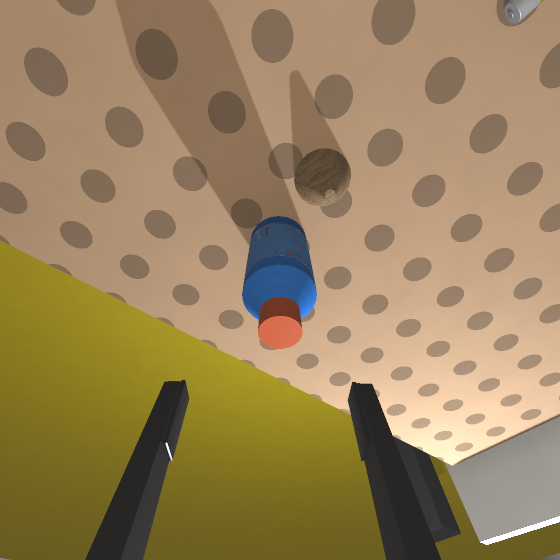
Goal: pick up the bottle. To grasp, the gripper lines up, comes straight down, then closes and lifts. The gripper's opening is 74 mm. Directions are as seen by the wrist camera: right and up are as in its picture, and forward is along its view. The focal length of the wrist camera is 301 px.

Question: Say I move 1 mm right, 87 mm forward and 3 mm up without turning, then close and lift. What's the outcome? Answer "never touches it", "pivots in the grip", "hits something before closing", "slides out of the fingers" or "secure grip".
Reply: never touches it

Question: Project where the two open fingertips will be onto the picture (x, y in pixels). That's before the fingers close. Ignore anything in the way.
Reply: (225, 343) and (324, 344)

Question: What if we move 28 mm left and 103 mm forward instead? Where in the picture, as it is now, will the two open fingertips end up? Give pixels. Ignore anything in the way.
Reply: (192, 342) and (285, 343)
